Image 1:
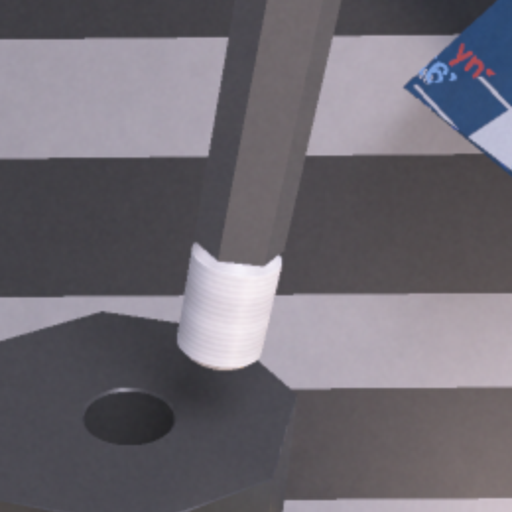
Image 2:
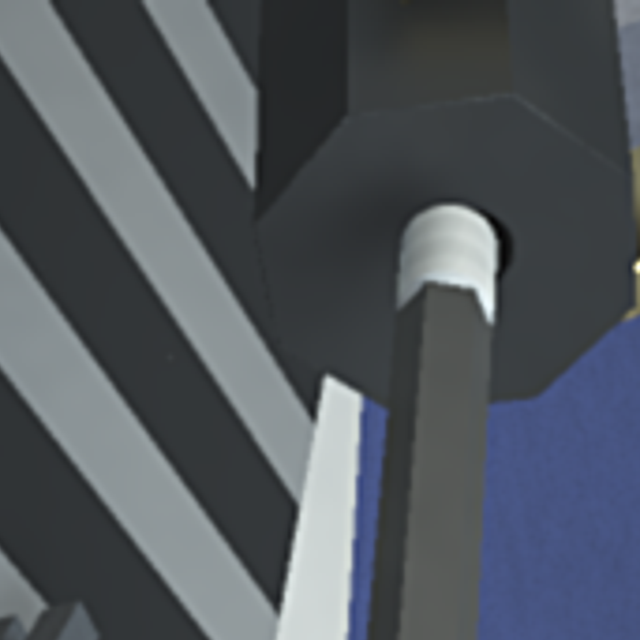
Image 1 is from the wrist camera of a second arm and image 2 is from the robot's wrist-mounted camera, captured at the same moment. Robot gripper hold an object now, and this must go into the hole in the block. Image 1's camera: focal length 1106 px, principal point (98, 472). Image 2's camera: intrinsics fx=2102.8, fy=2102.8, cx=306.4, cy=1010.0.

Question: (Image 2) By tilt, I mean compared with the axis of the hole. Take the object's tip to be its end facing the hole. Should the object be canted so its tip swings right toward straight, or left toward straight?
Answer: Left
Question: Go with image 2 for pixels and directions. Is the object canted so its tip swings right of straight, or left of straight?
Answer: Right
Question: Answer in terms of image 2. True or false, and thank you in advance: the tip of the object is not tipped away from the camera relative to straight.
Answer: False
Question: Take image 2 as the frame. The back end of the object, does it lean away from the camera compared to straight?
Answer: No
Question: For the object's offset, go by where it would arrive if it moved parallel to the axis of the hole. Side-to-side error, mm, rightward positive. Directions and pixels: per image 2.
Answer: -1 mm
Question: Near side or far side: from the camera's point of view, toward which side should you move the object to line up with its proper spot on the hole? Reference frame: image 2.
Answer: Far side
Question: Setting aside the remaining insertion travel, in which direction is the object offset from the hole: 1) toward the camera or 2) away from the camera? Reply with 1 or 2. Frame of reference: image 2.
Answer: 1
